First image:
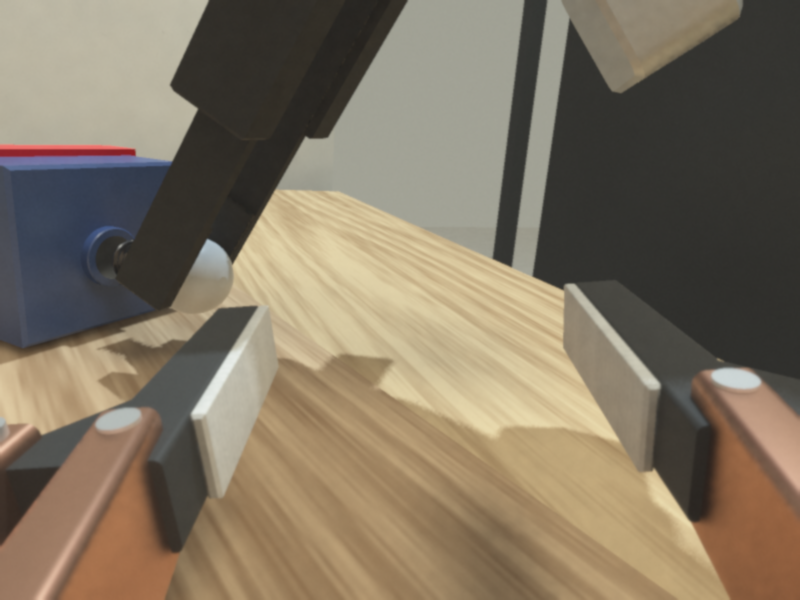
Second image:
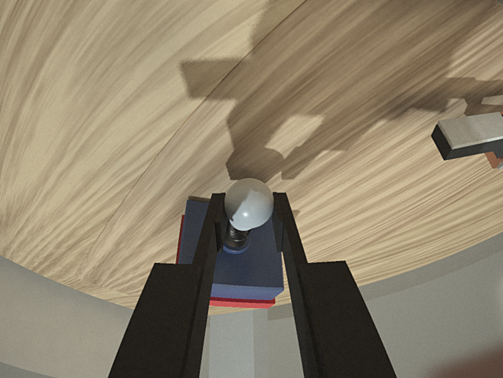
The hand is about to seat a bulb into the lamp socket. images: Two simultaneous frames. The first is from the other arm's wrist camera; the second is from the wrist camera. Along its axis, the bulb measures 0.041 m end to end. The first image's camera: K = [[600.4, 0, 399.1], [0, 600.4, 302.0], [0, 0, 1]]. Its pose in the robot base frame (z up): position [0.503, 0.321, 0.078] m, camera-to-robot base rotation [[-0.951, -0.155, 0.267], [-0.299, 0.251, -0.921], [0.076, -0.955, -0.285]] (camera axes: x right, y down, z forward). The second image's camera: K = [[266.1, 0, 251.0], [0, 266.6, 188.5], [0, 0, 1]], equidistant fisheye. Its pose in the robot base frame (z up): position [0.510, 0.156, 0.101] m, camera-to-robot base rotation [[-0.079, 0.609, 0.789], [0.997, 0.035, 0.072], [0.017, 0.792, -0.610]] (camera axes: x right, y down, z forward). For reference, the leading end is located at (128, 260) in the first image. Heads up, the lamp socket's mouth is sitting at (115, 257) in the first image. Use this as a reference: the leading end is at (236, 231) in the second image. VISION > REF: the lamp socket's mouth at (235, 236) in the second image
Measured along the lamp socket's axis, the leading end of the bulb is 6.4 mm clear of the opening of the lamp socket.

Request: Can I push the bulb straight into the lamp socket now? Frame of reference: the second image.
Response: Yes. It's lined up and straight, so guide it straight in.
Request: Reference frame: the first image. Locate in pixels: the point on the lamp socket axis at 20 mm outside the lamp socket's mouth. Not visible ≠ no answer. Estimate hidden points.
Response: (157, 267)
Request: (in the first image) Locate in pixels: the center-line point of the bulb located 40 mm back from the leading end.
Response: (219, 281)
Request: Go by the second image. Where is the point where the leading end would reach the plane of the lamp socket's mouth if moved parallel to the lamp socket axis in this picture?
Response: (234, 236)
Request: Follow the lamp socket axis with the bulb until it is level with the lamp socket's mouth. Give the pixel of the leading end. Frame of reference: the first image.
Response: (115, 256)
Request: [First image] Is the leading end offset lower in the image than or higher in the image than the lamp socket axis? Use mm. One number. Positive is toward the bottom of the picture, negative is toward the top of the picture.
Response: -0.2
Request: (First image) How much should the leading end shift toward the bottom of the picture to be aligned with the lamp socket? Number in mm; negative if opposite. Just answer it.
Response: 0.2
